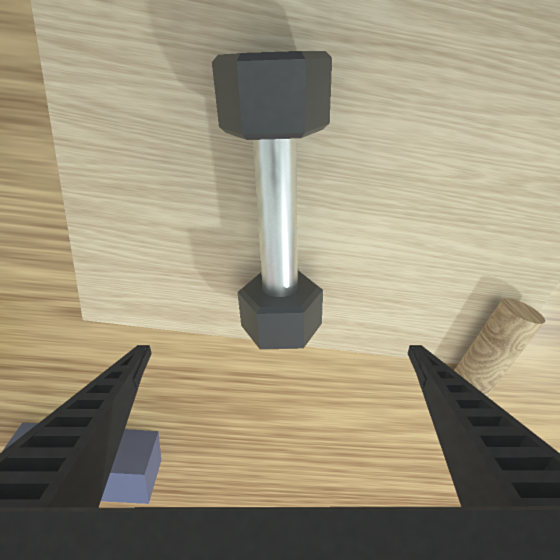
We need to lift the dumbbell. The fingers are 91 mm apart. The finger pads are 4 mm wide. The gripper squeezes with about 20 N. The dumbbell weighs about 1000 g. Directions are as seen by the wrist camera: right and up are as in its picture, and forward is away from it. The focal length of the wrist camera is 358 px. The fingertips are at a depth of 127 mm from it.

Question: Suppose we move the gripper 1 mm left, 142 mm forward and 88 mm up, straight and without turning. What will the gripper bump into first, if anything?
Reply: The table

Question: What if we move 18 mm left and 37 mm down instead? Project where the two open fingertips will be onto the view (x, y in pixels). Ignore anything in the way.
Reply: (99, 455) and (356, 454)

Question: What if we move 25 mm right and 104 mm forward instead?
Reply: (248, 318) and (390, 318)

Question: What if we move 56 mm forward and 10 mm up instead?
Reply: (190, 308) and (368, 308)

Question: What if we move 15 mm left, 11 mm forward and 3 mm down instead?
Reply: (120, 350) and (358, 350)

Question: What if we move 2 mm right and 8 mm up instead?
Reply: (155, 325) and (412, 326)

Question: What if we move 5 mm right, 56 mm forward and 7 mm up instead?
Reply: (200, 314) and (378, 314)

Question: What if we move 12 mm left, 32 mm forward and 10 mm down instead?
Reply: (149, 357) and (354, 357)

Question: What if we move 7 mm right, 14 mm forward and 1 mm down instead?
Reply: (181, 346) and (413, 346)
